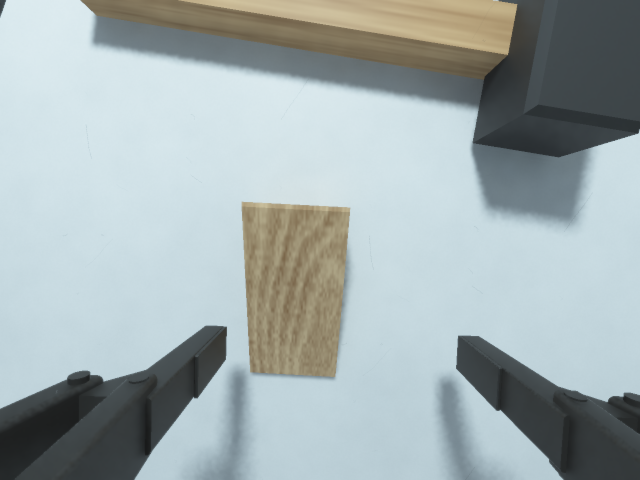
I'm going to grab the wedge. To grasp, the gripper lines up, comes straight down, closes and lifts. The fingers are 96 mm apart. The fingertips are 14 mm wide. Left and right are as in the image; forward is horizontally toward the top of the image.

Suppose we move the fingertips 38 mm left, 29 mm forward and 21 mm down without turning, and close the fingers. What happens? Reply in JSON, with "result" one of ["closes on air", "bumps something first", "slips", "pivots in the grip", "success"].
{"result": "success"}

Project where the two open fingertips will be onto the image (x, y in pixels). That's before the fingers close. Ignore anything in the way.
(161, 267) and (359, 275)

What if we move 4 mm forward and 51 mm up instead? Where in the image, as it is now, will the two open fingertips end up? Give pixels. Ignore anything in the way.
(161, 403) and (549, 419)
